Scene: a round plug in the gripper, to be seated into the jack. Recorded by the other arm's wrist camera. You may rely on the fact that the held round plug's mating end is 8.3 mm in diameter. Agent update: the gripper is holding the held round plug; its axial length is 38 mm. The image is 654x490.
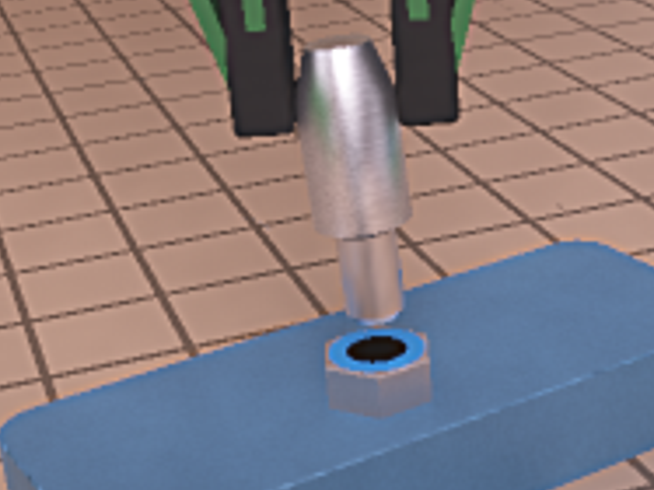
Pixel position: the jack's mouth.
(376, 349)

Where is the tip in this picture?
(377, 316)

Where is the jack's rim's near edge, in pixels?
(377, 363)

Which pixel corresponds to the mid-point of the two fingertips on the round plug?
(347, 117)

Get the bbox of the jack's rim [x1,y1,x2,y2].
[346, 336, 407, 363]

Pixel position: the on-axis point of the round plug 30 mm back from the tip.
(345, 103)

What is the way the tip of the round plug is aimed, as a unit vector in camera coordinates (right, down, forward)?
[0.14, 0.91, 0.40]

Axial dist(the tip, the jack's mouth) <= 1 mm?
No

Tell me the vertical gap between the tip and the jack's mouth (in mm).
9 mm

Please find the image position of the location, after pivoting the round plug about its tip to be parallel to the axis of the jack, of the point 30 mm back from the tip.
(359, 104)

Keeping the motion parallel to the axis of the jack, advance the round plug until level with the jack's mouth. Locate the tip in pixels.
(382, 375)

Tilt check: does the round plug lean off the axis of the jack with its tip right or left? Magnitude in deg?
Right, 3°

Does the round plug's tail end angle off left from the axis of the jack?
Yes

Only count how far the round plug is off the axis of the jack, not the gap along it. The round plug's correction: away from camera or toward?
Away from the camera.

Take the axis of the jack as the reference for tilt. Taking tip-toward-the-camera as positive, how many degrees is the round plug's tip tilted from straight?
3 degrees

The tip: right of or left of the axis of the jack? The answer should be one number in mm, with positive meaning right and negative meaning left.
0

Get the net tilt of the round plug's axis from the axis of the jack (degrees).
5°
